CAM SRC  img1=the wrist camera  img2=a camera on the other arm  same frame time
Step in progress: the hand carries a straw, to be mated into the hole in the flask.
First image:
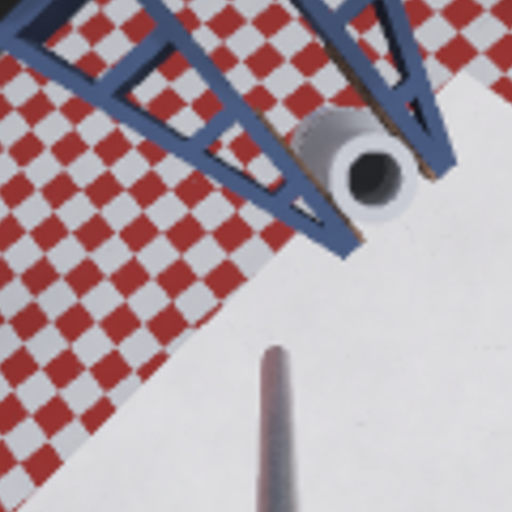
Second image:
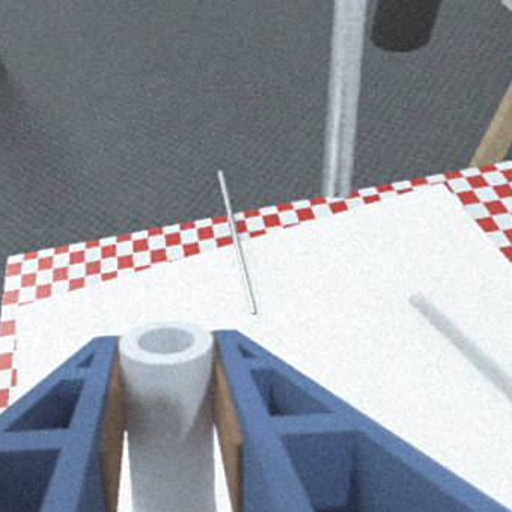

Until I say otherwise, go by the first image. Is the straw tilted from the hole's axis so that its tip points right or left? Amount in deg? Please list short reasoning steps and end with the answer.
Tip at (276, 360)
50 mm back along its center line: (277, 450)
If it were straight, that would be at (283, 438)
The difference has a component of 5.7 px left
At about 7.76 px/mm, that's 5.7 / 7.76 = 0.7 mm
Its rear end leans asin(0.7 / 50) = 1° that way, so its tip points right
Answer: Right, 1°
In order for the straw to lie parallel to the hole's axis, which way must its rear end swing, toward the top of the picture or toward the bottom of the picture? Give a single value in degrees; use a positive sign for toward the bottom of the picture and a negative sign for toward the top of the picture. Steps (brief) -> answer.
Tip at (276, 360)
50 mm back along its center line: (277, 450)
If it were straight, that would be at (283, 438)
The difference has a component of 12.2 px toward the bottom of the picture
At about 7.49 px/mm, that's 12.2 / 7.49 = 1.6 mm
Its rear end leans asin(1.6 / 50) = 2° that way, so its tip points toward the top of the picture
Answer: -2
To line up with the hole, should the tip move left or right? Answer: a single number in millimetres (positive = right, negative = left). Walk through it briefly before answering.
Tip at (276, 360), hole at (374, 179)
Gap along the axis ≈ 21.5 mm
Pushed straight in, it lands at (274, 337)
Its miss has a component of 99.9 px left
Scale that way ≈ 5.57 px/mm
Offset = 99.9 / 5.57 = 17.9 mm
Answer: 17.9
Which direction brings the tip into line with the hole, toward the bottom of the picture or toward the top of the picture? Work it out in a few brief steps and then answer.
Tip at (276, 360), hole at (374, 179)
Gap along the axis ≈ 21.5 mm
Pushed straight in, it lands at (274, 337)
Its miss has a component of 157.5 px toward the bottom of the picture
Scale that way ≈ 5.62 px/mm
Offset = 157.5 / 5.62 = 28.0 mm
Answer: Up
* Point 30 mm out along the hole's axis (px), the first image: (392, 191)
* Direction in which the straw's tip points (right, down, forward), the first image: [-0.03, -0.32, 0.95]
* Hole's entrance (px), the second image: (165, 340)
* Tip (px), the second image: (335, 195)
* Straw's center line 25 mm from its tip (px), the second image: (347, 46)
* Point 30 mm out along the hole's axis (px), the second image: (157, 160)
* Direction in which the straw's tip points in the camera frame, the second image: [0.01, 0.97, 0.24]
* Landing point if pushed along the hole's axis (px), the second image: (329, 307)
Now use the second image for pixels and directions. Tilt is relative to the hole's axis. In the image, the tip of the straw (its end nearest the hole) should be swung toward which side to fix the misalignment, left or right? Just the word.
right
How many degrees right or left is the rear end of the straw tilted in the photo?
2° right.
